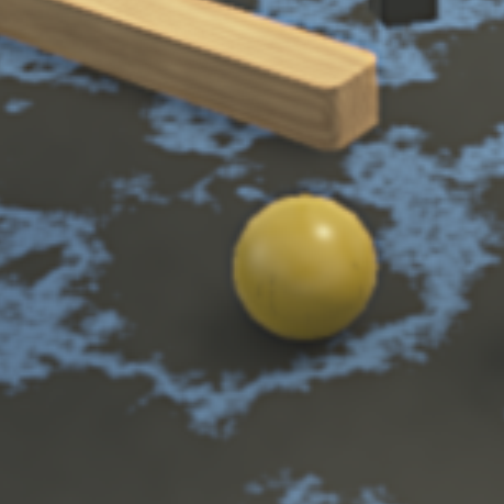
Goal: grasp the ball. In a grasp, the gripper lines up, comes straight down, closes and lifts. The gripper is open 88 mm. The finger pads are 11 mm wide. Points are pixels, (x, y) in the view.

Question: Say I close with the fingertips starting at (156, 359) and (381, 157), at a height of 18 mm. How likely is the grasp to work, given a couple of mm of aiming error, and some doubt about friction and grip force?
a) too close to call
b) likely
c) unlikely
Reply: a
